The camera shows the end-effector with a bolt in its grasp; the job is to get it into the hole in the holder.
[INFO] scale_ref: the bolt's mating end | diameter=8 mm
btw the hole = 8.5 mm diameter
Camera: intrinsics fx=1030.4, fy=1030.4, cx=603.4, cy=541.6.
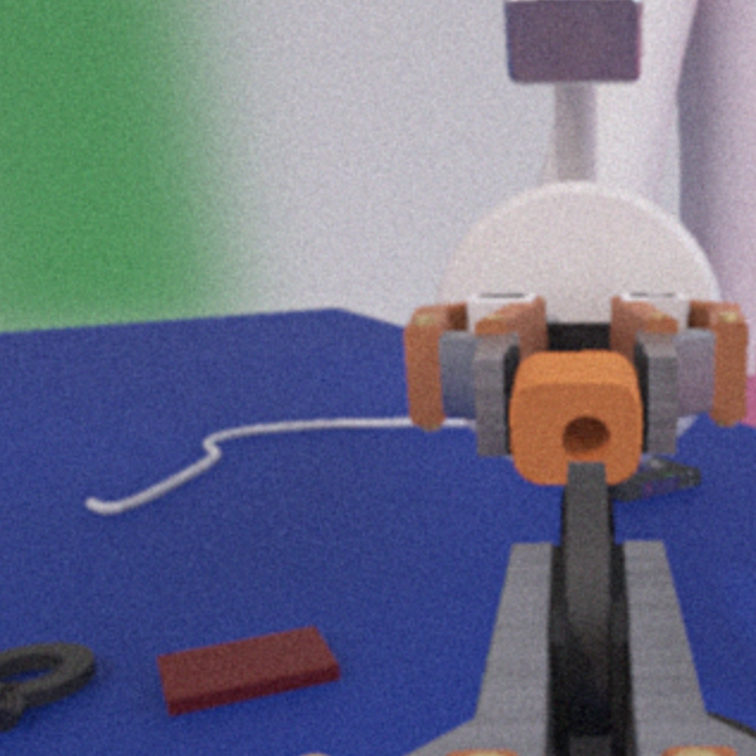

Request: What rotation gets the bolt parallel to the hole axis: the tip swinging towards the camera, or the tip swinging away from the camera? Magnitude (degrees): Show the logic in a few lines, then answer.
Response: Tip at [587, 495]
30 mm back along its center line: [588, 613]
If it were straight, that would be at [588, 595]
The difference has a component of 18.1 px away from the camera
At about 6.87 px/mm, that's 18.1 / 6.87 = 2.6 mm
Its tail end leans asin(2.6 / 30) = 5° that way, so its tip points towards the camera
So: 5° away

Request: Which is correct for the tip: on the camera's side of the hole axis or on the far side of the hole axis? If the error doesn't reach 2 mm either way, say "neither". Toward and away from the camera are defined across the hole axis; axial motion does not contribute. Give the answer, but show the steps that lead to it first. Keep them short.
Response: Tip at [587, 495], hole at [586, 439]
Gap along the axis ≈ 23.2 mm
Pushed straight in, it lands at [586, 438]
Its miss has a component of 0.1 px towards the camera
Scale that way ≈ 5.47 px/mm
Offset = 0.1 / 5.47 = 0.0 mm
So: neither

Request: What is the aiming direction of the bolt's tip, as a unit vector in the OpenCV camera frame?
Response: [-0.02, -0.53, 0.85]
